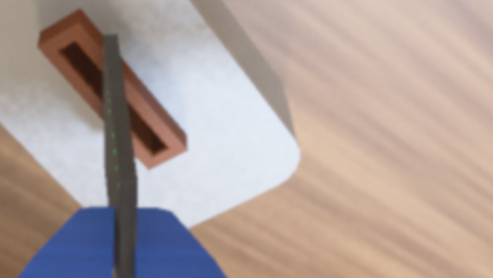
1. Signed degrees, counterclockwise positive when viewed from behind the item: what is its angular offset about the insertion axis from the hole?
-36

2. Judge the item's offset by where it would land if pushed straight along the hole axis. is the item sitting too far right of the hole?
no

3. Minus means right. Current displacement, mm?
0.9 mm

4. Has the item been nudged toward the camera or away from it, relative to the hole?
Toward it

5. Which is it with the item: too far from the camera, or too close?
Too close to the camera, 0.7 mm.

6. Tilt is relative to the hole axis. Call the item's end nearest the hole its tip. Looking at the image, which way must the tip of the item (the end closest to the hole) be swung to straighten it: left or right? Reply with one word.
right

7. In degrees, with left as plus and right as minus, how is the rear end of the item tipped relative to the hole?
-6°

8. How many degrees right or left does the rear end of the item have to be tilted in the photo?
6° left.
